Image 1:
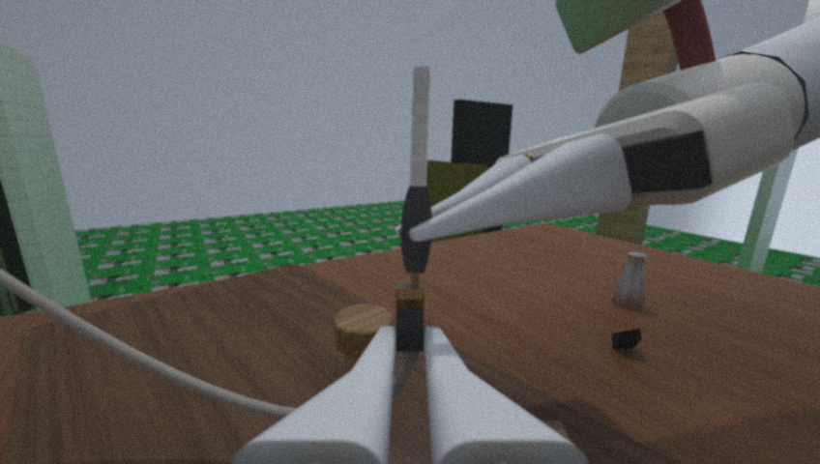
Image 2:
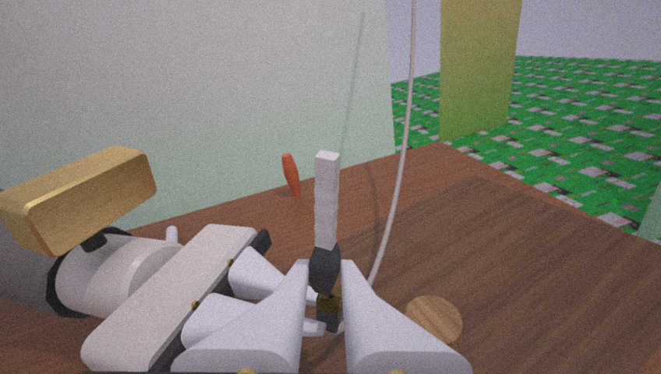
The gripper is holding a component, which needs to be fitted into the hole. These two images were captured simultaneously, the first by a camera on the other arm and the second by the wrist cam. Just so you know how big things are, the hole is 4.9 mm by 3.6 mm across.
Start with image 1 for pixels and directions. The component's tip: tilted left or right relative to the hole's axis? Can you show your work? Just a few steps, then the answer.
Tip at (414,286)
50 mm back along its center line: (419,155)
If it were straight, that would be at (415,154)
The difference has a component of 4.3 px right
At about 2.66 px/mm, that's 4.3 / 2.66 = 1.6 mm
Its tail end leans asin(1.6 / 50) = 2° that way, so its tip points left
=> Left
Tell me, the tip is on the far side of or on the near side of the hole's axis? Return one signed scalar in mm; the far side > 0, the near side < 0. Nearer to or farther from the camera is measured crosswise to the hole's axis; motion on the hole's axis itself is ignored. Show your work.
Image 1: tip at (414,286), hole at (409,285)
Image 2: tip at (324,296), hole at (329,294)
Let g be the gap along the axis, d the offset away from image 1's camera, and s the offset to the right in image 1
s ≈ 1.9 mm
In image 1 it looks -0.3 mm out along the axis: 0.98 g + 0.21 d = -0.3
In image 2 it looks -2.9 mm across the axis (right is positive): 0.96 d - 0.28 s = -2.9
Solving: g = 0.2 mm, d = -2.5 mm
=> -2.5
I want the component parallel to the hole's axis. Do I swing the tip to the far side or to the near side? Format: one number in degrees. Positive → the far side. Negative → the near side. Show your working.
If it were straight, the component would be seen about 78° from end-on
It's seen about 79° from end-on
Its tail end leans 79 - 78 = 1° to the far side, so its tip points to the near side
=> 1
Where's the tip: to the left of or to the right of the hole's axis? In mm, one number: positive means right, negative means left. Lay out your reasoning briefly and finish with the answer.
Tip at (414,286), hole at (409,285)
Gap along the axis ≈ 0.2 mm
Pushed straight in, it lands at (414,287)
Its miss has a component of 4.9 px right
Scale that way ≈ 2.59 px/mm
Offset = 4.9 / 2.59 = 1.9 mm
=> 1.9
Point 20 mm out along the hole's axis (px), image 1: (409,234)
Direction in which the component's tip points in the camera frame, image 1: [-0.03, 1.00, 0.04]
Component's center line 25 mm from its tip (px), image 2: (324,263)
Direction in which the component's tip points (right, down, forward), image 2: [-0.03, 0.83, 0.56]
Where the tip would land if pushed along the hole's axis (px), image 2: (324,296)
